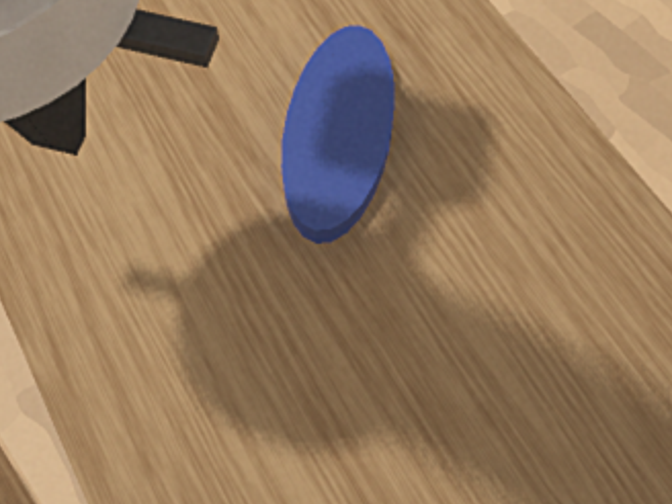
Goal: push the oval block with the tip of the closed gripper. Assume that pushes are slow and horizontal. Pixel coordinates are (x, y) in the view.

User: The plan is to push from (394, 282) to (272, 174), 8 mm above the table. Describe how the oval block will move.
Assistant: It slides, and turns clockwise by about 35° (seen from above).
